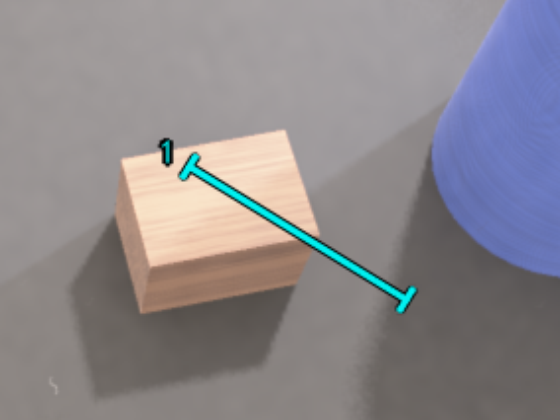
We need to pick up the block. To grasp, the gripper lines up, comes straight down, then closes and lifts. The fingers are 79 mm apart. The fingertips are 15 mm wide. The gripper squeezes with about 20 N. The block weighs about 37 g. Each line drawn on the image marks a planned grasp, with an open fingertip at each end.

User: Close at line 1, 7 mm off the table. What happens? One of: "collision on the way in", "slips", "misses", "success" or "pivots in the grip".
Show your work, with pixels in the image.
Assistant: Open fingertips: (189, 166) and (406, 299)
Way in: clear.
The fingers overlap it by 28 mm from their tips.
They meet a corner or a slope.
That's too steep for friction to hold.
Answer: slips
